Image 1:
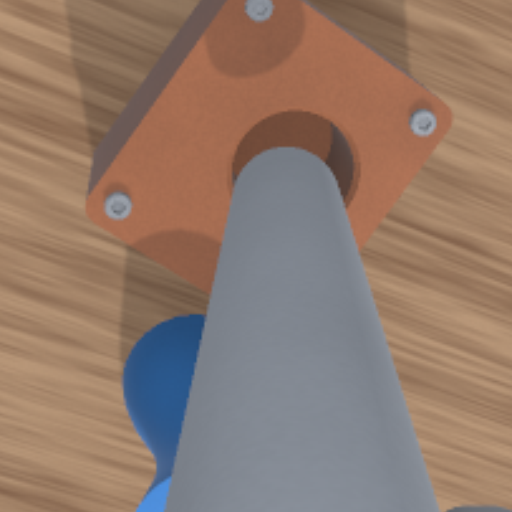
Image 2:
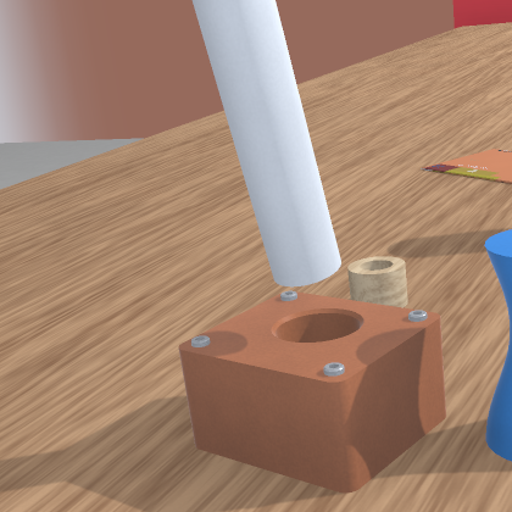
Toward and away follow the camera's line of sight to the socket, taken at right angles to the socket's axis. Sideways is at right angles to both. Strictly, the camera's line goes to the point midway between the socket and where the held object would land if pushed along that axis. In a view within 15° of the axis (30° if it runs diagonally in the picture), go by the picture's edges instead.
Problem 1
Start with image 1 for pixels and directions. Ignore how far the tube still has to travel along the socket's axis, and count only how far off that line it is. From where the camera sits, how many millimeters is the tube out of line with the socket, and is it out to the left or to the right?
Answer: 3.4 mm, to the left
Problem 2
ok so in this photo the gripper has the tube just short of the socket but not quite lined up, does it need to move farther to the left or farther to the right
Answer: farther to the right
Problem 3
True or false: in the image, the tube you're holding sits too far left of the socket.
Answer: True
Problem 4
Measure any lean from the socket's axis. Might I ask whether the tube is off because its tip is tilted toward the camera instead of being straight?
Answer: No
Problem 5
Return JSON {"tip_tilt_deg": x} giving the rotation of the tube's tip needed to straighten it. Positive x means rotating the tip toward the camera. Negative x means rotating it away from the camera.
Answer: {"tip_tilt_deg": 10}
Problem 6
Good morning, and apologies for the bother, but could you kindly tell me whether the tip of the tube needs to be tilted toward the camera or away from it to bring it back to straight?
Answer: Toward
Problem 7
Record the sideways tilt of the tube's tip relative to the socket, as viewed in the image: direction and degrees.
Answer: Right, 4°
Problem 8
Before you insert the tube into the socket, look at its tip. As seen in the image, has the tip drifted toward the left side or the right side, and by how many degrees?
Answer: The right side, 4 degrees
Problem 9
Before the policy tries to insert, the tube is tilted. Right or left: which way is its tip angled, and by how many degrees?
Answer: Right, 4 degrees
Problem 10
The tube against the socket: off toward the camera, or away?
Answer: toward the camera
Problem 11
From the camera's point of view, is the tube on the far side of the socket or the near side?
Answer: The near side
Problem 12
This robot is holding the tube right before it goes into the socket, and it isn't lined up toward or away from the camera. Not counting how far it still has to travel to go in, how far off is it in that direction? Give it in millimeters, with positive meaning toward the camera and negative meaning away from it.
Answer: +2.4 mm
